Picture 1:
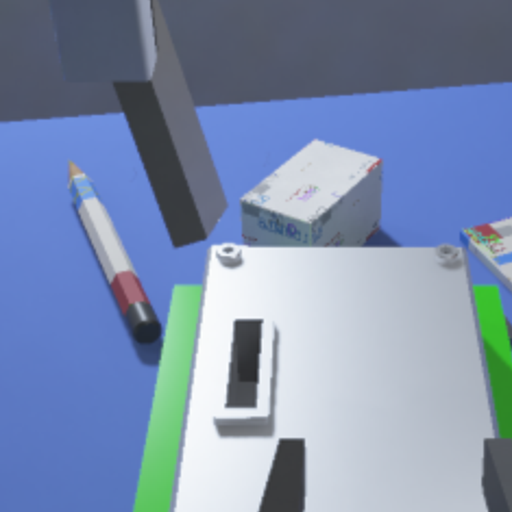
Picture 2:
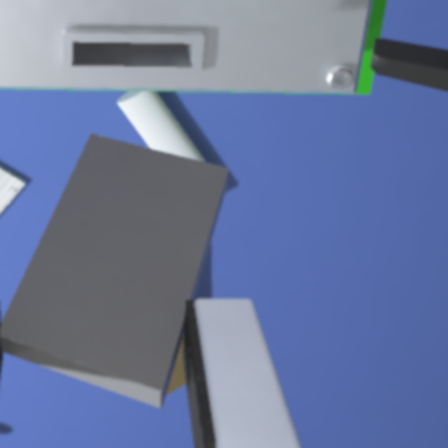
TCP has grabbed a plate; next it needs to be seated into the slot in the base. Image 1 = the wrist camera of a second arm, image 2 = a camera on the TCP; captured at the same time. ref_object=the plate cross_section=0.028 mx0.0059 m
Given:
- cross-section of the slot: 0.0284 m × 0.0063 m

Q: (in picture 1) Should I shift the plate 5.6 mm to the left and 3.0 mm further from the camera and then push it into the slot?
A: Not yet. That move goes the wrong way. Swing the plate's rear end 15° to the right and 23° nearer to the camera, pivoting on its tip. Move the plate 5.6 mm to the right and 3.0 mm further from the camera. Then slide it straight in.
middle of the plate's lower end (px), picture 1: (203, 226)
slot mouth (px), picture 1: (244, 361)
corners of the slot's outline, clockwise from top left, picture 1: (233, 319), (263, 319), (256, 409), (224, 409)
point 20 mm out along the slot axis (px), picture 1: (239, 280)
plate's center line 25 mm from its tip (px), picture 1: (152, 84)
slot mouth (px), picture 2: (132, 54)
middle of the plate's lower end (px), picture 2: (158, 159)
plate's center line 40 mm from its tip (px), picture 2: (86, 346)
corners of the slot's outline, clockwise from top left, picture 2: (72, 41), (194, 43), (192, 67), (72, 65)
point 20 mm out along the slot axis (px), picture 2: (137, 98)
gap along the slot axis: 34.3 mm
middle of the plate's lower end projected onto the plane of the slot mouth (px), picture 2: (147, 74)
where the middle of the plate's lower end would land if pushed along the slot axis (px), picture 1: (217, 373)
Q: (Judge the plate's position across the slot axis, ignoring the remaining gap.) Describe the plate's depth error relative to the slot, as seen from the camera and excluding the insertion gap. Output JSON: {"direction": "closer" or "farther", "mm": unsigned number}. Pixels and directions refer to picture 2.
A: {"direction": "farther", "mm": 5.7}
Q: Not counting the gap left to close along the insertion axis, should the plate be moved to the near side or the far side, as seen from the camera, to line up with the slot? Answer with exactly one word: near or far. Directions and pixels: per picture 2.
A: near
